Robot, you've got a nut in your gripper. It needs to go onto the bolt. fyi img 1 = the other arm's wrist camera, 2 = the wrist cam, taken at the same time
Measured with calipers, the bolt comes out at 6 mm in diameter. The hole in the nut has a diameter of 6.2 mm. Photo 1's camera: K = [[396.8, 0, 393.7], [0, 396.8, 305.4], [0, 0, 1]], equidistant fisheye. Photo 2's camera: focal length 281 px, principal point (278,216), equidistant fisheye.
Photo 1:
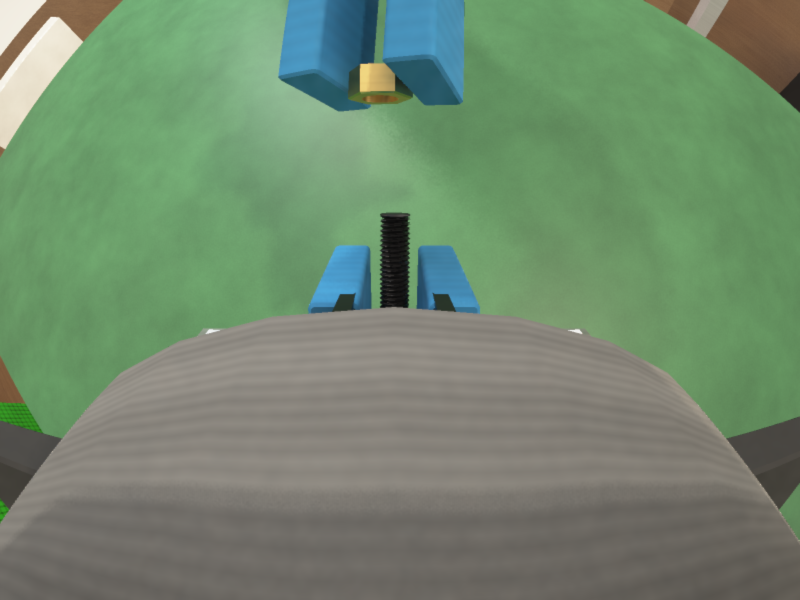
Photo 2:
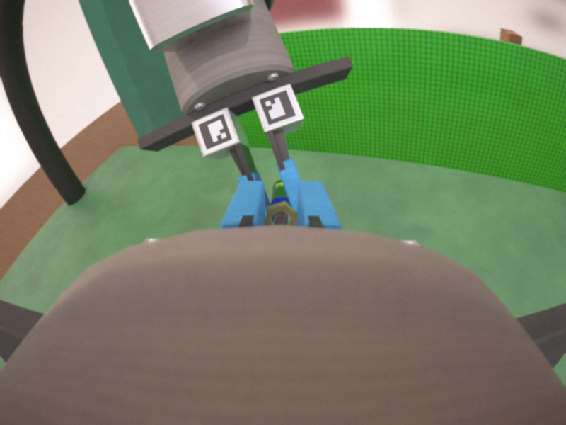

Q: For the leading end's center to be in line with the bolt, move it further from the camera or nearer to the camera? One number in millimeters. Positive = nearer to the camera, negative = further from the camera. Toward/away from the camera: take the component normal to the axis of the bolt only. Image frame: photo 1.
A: -7.5

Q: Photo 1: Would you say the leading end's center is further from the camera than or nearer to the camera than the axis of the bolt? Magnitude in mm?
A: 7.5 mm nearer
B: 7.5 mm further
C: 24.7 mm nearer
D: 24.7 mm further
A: A

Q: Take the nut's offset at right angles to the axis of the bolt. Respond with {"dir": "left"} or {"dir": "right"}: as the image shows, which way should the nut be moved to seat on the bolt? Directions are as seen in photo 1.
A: {"dir": "right"}

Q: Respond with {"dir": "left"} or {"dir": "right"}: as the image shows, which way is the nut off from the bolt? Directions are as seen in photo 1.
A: {"dir": "left"}

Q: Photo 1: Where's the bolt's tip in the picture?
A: (395,213)

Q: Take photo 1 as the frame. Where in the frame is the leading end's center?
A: (380,99)

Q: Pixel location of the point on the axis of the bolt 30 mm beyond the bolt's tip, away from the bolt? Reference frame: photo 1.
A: (396,61)

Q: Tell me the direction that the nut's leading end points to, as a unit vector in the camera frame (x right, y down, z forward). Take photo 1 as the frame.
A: [-0.01, 0.95, 0.30]

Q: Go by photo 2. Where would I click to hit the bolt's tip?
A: (281,221)

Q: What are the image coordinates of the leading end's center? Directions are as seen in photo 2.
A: (280,217)

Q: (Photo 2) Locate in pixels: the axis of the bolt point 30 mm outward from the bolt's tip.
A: (280,251)

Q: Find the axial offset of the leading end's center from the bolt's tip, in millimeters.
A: 20.6

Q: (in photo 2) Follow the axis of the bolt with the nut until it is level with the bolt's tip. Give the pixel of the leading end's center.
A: (281,201)

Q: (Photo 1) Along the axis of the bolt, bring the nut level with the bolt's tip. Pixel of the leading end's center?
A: (379,216)
